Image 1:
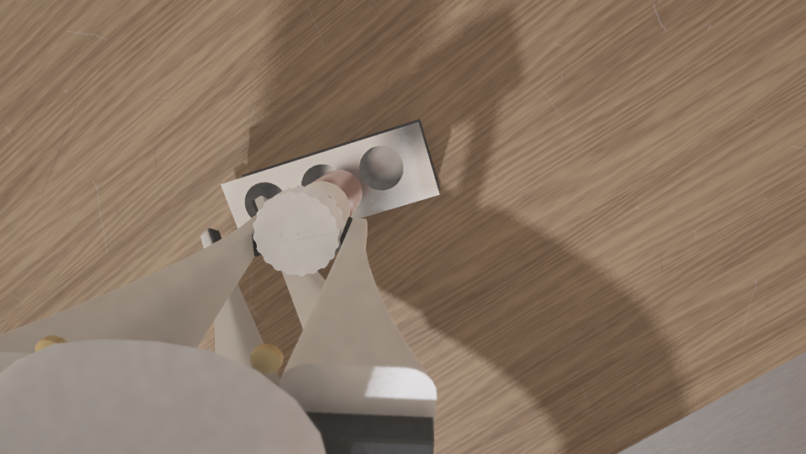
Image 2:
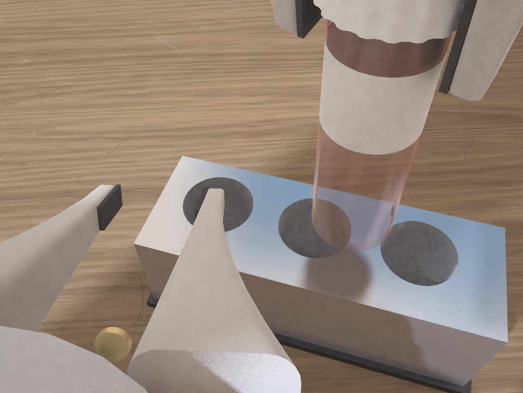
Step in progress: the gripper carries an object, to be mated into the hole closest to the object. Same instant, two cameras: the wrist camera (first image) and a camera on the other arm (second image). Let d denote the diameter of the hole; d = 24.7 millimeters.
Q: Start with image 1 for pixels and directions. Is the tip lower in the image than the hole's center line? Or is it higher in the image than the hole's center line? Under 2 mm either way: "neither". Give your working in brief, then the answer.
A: Tip at [339, 192], hole at [323, 186]
Gap along the axis ≈ 14.8 mm
Pushed straight in, it lands at [344, 188]
Its miss has a component of 2.2 px toward the bottom of the picture
Scale that way ≈ 1.77 px/mm
Offset = 2.2 / 1.77 = 1.2 mm
So: neither

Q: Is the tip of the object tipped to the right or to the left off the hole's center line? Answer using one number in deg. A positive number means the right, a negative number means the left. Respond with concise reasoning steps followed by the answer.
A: Tip at [339, 192]
50 mm back along its center line: [318, 212]
If it were straight, that would be at [320, 208]
The difference has a component of 2.1 px to the left
At about 2.38 px/mm, that's 2.1 / 2.38 = 0.9 mm
Its tail end leans asin(0.9 / 50) = 1° that way, so its tip points to the right
So: 1

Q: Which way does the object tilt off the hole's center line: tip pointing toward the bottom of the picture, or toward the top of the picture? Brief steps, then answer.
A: Tip at [339, 192]
50 mm back along its center line: [318, 212]
If it were straight, that would be at [320, 208]
The difference has a component of 4.6 px toward the bottom of the picture
At about 2.36 px/mm, that's 4.6 / 2.36 = 1.9 mm
Its tail end leans asin(1.9 / 50) = 2° that way, so its tip points toward the top of the picture
So: up
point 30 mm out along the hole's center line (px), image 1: [310, 193]
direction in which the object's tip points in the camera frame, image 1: [0.04, -0.25, 0.97]
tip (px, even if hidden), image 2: [351, 219]
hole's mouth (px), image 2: [314, 226]
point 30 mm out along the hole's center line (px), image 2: [323, 166]
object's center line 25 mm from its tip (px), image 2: [361, 164]
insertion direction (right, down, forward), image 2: [0.00, 0.63, 0.78]
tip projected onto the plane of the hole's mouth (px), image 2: [344, 246]
